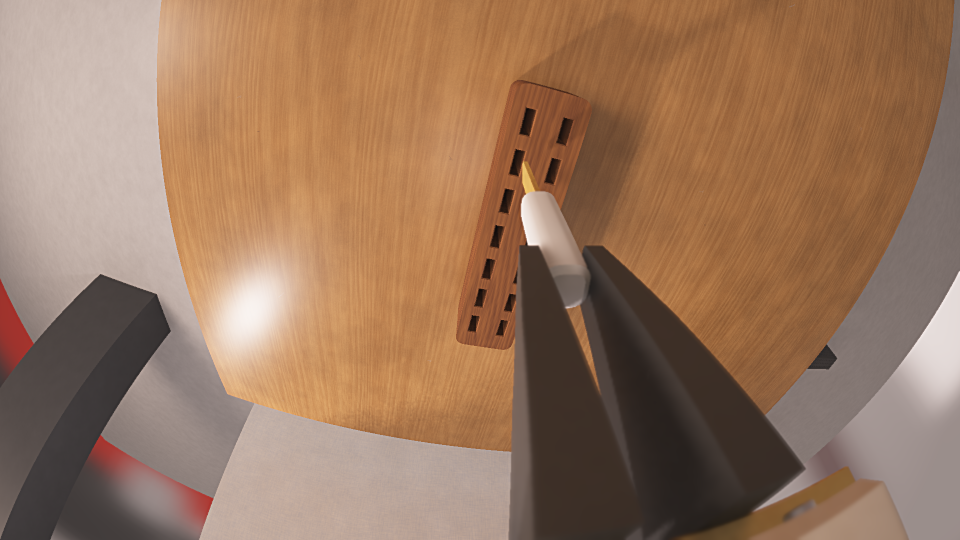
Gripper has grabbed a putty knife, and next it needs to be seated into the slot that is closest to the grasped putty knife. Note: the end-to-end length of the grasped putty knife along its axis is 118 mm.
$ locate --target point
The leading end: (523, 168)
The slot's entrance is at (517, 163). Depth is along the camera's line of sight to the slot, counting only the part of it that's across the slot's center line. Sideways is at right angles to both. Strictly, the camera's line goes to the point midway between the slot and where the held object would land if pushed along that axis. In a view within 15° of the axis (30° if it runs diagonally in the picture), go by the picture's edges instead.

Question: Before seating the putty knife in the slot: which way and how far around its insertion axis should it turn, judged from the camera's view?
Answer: clockwise 13.1°

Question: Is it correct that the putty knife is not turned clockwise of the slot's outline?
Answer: Yes

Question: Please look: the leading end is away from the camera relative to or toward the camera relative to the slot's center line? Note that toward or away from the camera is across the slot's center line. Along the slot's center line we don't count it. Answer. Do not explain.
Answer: away
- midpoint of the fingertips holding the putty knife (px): (558, 267)
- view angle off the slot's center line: 17.1 degrees
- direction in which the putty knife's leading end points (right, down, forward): [0.00, -0.55, 0.84]
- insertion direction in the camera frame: [0.00, -0.55, 0.84]
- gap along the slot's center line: 9.3 mm
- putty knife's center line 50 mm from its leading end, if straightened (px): (535, 200)
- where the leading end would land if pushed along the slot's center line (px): (521, 163)
